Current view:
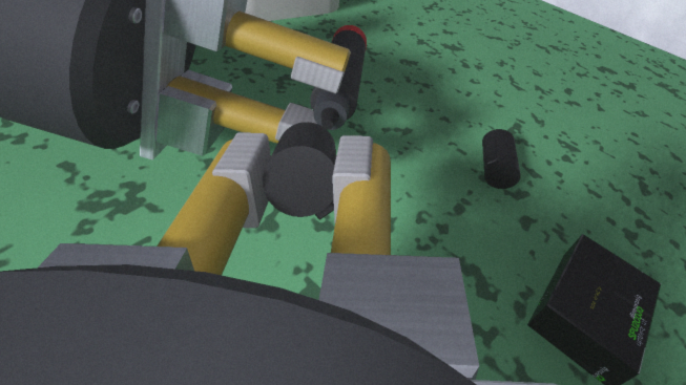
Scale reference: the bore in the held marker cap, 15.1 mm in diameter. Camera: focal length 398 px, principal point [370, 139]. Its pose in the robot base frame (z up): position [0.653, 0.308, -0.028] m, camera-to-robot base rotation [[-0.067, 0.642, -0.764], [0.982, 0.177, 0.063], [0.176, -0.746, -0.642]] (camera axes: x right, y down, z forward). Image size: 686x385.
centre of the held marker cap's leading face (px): [307, 149]
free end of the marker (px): [327, 124]
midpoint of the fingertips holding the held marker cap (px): [306, 161]
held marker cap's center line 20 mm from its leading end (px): [303, 168]
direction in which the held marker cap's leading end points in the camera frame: [-0.11, -0.23, 0.97]
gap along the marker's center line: 16.9 mm
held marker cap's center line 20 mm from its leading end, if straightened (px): [294, 189]
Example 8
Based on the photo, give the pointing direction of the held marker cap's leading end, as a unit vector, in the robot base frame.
[-0.88, -0.08, -0.47]
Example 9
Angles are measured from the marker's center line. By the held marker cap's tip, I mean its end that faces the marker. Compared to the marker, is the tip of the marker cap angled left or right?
Left.
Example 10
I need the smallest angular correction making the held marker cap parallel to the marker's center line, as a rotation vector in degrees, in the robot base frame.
[1, 19, -5]
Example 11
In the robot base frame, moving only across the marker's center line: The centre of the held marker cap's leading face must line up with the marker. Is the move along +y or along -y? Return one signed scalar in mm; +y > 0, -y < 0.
4.3
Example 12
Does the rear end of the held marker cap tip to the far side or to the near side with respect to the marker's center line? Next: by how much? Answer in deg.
19.9° to the near side
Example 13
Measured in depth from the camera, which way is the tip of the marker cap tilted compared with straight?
Away from the camera
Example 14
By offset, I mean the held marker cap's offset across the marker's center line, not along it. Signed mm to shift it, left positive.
-4.2 mm
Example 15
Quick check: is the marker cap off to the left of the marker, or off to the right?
It's off to the left.
